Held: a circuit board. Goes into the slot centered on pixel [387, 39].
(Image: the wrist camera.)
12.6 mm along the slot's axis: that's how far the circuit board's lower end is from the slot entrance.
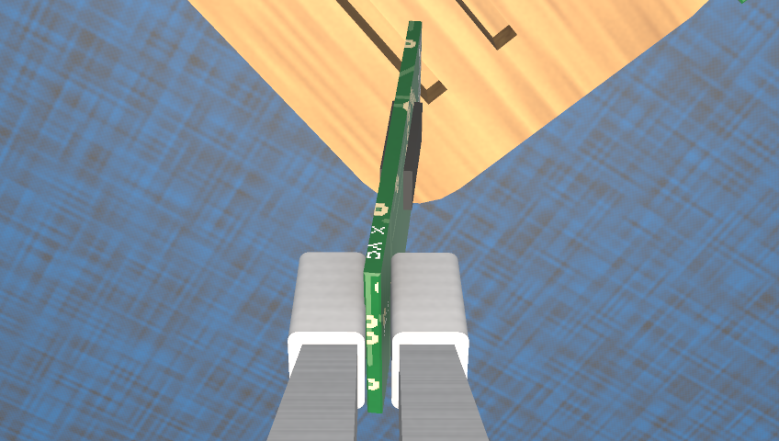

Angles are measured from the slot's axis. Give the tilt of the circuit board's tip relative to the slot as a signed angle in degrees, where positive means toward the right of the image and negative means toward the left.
+8°
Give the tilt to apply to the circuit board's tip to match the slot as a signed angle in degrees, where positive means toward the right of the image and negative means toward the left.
-8°
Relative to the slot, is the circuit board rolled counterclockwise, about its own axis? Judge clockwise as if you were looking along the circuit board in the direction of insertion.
no
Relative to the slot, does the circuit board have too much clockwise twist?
Yes.
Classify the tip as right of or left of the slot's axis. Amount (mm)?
right, 3 mm
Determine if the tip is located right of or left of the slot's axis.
right
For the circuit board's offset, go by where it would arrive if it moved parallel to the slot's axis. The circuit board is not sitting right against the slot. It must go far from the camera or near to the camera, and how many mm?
Near to the camera, by 3 mm.
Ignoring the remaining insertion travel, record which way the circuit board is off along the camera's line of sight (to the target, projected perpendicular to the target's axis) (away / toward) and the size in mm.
Away, 3 mm
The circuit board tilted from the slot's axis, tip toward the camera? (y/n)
yes
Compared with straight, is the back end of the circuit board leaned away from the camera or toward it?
Away from the camera
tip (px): (414, 90)
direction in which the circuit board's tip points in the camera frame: [0.11, -0.67, 0.74]
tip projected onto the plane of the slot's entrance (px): (411, 58)
